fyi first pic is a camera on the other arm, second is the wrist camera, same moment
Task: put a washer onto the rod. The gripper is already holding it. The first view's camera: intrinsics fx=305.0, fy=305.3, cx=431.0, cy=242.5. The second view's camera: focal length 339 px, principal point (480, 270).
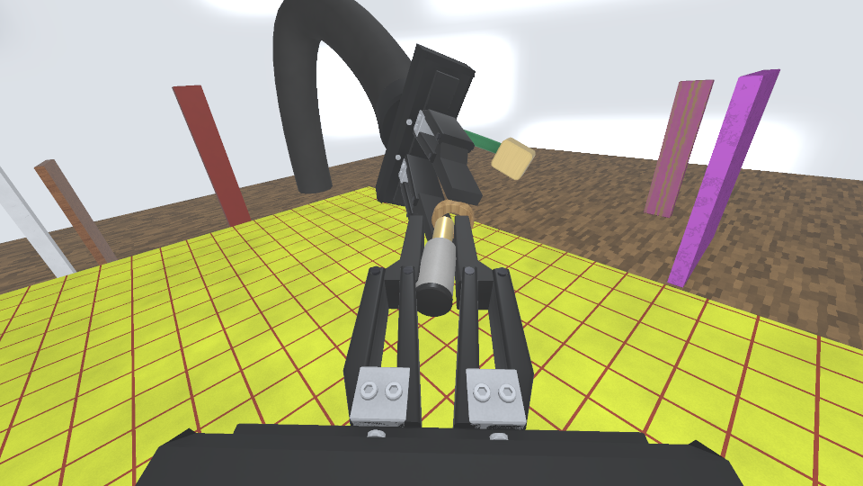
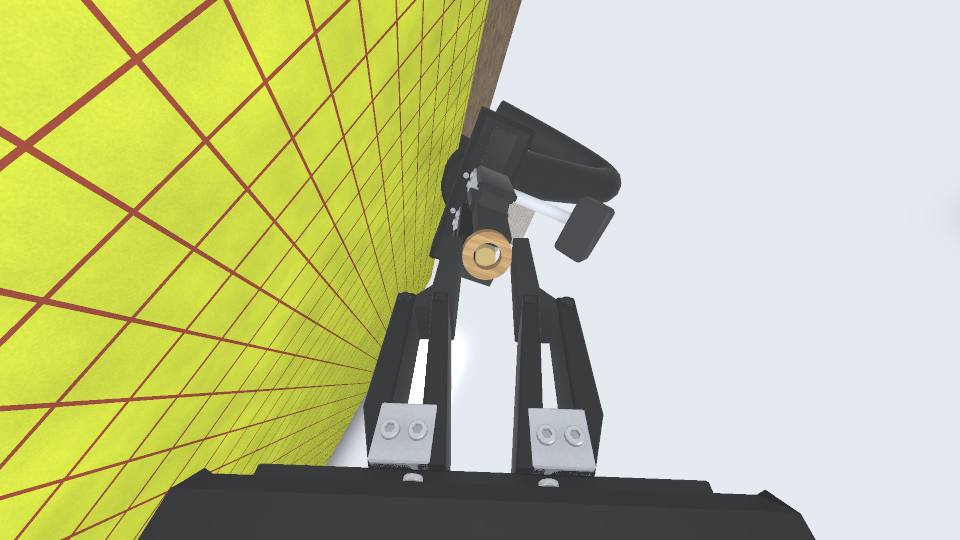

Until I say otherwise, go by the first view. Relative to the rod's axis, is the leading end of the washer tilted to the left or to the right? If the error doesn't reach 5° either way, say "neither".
neither
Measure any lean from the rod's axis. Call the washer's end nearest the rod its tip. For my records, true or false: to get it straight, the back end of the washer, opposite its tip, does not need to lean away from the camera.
False
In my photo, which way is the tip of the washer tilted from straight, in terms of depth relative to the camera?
Away from the camera
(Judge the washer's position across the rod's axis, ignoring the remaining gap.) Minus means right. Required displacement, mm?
5 mm
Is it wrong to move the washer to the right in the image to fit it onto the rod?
Yes
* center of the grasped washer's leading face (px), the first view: (452, 222)
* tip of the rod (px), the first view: (444, 224)
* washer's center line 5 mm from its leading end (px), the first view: (453, 217)
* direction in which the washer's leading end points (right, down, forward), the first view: [-0.16, 0.65, -0.74]
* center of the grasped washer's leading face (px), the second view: (486, 252)
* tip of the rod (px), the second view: (485, 257)
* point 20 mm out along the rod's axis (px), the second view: (484, 269)
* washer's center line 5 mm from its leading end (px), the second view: (487, 255)
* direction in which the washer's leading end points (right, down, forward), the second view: [-0.10, -0.36, 0.93]
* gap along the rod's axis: 6 mm
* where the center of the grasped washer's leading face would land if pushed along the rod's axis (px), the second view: (486, 249)
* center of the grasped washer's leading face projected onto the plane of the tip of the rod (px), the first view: (451, 227)
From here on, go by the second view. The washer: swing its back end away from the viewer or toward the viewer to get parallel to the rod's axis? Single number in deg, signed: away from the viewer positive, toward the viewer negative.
0
